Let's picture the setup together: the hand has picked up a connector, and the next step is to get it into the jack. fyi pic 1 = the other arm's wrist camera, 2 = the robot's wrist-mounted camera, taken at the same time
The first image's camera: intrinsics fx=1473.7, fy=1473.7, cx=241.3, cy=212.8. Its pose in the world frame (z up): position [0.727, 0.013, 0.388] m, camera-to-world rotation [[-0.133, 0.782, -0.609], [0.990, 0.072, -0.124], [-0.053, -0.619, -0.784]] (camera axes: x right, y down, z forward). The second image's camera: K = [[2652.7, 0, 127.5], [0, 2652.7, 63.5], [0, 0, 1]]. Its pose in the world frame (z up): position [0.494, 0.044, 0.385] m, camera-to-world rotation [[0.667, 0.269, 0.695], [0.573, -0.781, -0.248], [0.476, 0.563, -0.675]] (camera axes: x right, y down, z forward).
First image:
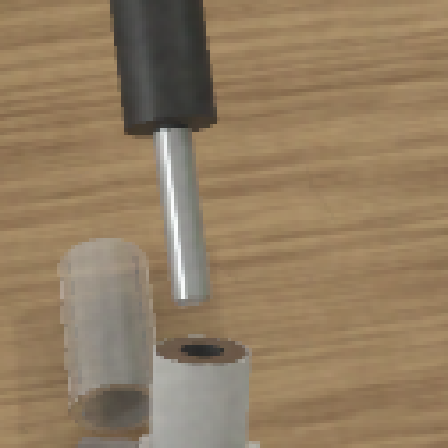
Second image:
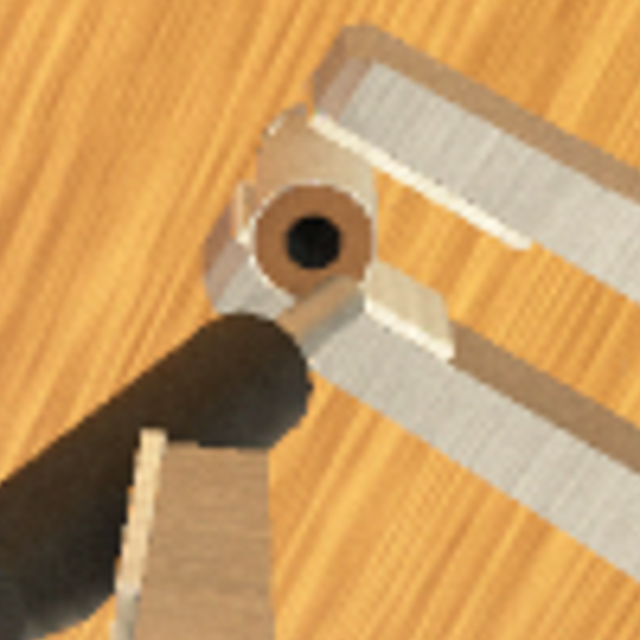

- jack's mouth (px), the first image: (202, 350)
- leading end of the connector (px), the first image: (193, 304)
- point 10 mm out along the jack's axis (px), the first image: (206, 254)
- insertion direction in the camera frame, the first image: [-0.05, 0.98, 0.20]
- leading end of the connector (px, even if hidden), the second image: (343, 296)
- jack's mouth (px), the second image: (313, 242)
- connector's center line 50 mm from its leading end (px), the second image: (31, 560)
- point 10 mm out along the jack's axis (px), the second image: (312, 286)
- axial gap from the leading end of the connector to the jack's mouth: 6 mm
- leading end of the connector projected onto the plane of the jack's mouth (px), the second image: (343, 272)
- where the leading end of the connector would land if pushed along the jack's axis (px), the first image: (190, 359)
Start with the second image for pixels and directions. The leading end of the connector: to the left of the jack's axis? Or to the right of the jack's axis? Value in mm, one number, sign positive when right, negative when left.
2
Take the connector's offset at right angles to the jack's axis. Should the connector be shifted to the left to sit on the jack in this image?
Yes
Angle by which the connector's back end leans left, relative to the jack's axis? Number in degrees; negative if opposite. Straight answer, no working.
21.5
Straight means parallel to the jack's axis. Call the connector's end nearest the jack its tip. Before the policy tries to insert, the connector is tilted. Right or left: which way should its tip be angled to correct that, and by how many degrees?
Left, 21.5 degrees
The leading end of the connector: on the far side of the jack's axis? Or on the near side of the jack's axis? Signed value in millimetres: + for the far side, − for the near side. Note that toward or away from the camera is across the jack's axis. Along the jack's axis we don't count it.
2
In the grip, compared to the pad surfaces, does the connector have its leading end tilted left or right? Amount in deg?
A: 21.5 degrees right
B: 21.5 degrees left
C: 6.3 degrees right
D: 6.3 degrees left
A
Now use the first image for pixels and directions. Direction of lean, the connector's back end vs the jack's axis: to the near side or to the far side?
far side
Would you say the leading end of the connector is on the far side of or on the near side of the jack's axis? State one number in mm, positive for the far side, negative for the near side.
-3
